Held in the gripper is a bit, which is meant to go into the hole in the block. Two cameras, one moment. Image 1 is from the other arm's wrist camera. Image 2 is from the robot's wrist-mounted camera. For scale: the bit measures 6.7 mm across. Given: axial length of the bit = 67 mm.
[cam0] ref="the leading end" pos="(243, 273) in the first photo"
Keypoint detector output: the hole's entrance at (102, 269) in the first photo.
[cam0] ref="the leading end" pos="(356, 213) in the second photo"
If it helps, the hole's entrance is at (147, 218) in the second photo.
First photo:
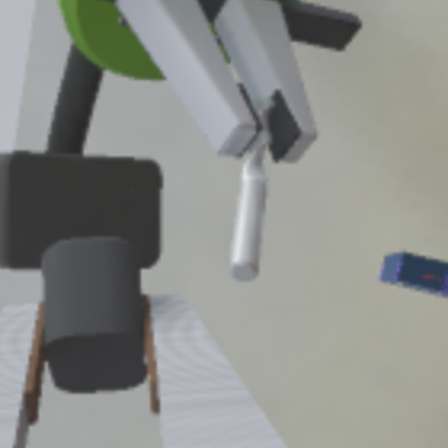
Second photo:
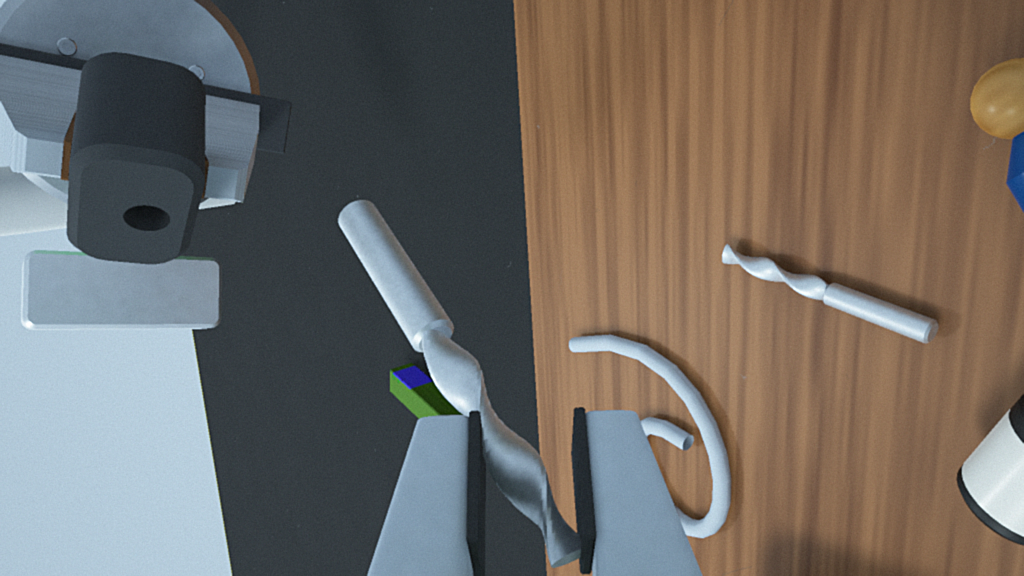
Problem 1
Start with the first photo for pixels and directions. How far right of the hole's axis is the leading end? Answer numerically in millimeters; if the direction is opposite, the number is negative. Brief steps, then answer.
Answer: Leading end at (243, 273), hole at (102, 269)
Gap along the axis ≈ 3.7 mm
Pushed straight in, it lands at (245, 288)
Its miss has a component of 140.0 px right
Scale that way ≈ 4.7 px/mm
Offset = 140.0 / 4.7 = 29.8 mm
Answer: 29.8
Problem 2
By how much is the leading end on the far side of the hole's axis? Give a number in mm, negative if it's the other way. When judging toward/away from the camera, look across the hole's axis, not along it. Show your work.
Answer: Leading end at (243, 273), hole at (102, 269)
Gap along the axis ≈ 3.7 mm
Pushed straight in, it lands at (245, 288)
Its miss has a component of 31.6 px farther from the camera
Scale that way ≈ 2.16 px/mm
Offset = 31.6 / 2.16 = 14.6 mm
Answer: 14.6
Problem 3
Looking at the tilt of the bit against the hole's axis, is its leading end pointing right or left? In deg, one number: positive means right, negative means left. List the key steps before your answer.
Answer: Leading end at (243, 273)
50 mm back along its center line: (259, 138)
If it were straight, that would be at (219, 96)
The difference has a component of 40.2 px right
At about 3.9 px/mm, that's 40.2 / 3.9 = 10.3 mm
Its tail end leans asin(10.3 / 50) = 12° that way, so its leading end points left
Answer: -12
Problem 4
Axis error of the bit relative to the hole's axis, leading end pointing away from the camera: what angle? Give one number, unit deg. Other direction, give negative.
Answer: -17
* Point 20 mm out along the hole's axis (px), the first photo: (98, 188)
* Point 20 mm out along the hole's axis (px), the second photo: (140, 325)
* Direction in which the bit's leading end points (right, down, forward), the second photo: [-0.50, -0.66, 0.56]
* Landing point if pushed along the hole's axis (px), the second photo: (354, 196)
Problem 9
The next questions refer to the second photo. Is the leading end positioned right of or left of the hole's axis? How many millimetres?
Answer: Right, 32.6 mm
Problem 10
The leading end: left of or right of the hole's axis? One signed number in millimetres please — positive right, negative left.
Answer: 32.6
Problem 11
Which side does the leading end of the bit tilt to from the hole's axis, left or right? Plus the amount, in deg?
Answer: Left, 16°
